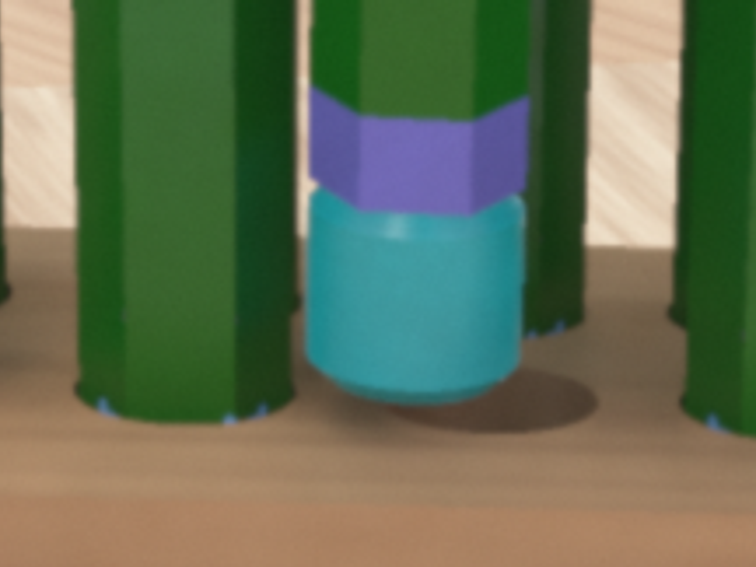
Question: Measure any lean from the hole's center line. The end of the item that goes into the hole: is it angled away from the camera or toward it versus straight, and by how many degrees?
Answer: Away from the camera, 2°
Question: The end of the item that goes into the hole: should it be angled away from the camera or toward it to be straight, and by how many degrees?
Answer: Toward the camera, 2°
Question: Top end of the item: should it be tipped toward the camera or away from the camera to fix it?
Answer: away
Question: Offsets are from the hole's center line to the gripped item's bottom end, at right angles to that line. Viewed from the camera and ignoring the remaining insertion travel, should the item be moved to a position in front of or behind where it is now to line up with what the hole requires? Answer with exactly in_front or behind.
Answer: behind
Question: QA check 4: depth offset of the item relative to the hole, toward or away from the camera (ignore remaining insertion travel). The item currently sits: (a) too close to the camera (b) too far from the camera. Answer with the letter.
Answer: a
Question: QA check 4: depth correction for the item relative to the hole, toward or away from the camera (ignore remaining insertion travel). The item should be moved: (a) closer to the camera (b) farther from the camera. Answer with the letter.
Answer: b
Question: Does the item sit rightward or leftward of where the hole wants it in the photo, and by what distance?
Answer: Leftward, 3.5 mm
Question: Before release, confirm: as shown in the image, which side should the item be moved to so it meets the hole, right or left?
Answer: Right
